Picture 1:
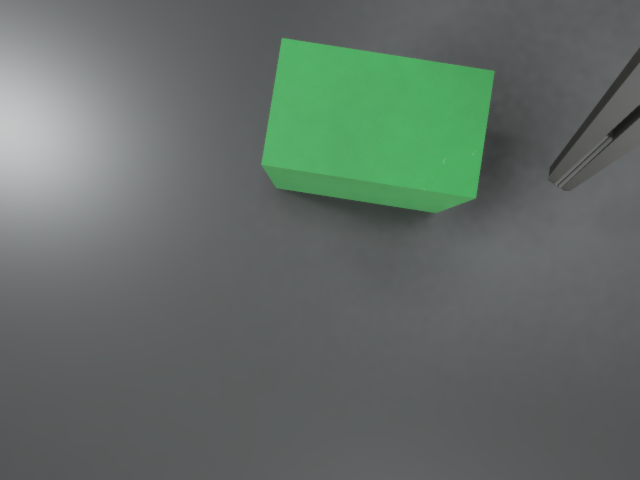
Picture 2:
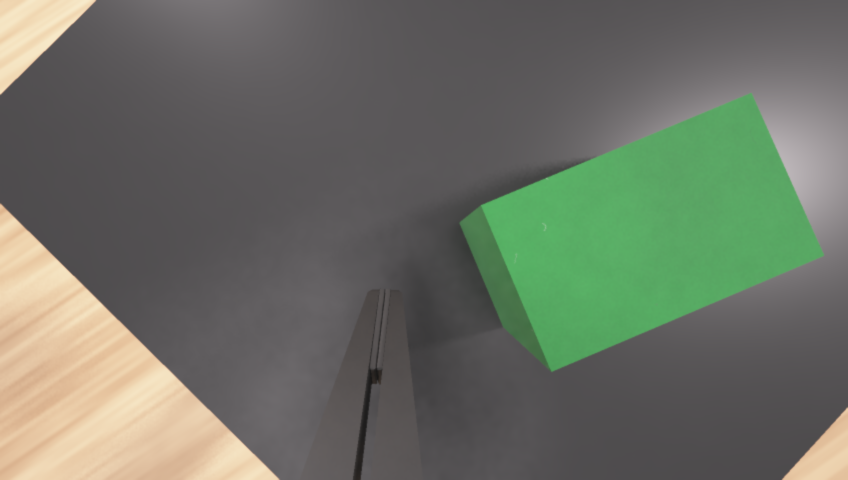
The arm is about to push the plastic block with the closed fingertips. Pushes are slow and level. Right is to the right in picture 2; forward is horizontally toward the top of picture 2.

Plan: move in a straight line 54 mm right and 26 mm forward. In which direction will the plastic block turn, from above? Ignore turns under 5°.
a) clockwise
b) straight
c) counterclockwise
a

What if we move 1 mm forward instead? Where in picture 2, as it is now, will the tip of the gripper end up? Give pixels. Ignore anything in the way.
(385, 292)

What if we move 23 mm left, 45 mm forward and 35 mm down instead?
(335, 168)
